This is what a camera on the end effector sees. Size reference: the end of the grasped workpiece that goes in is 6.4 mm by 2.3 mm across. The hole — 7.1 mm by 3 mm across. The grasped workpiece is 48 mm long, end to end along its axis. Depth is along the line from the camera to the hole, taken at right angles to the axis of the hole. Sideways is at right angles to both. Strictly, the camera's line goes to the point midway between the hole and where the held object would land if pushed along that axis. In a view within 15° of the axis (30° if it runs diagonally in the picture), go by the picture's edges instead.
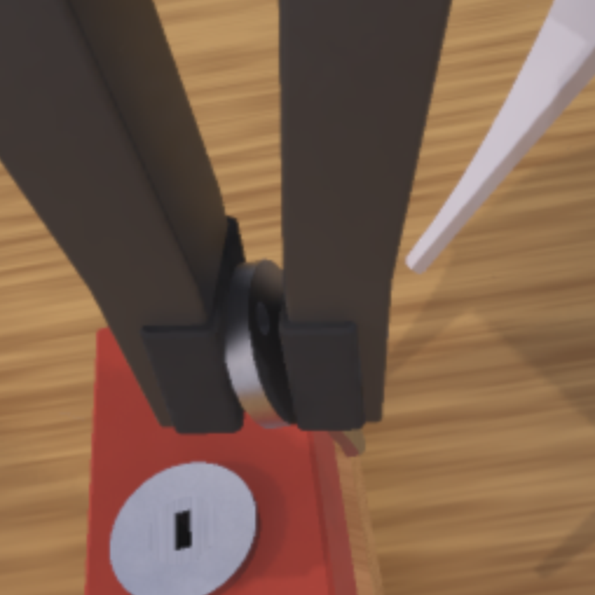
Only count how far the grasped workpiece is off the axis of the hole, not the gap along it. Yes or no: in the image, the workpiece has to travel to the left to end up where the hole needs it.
Yes
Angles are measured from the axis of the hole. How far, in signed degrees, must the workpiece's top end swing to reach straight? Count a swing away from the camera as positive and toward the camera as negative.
+2.3°
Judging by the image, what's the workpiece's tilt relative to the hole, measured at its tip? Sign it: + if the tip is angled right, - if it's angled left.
10.1°
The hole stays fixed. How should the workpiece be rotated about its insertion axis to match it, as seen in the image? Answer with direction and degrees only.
counterclockwise 9.5 degrees
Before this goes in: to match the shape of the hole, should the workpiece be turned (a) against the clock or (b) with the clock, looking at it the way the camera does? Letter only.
a
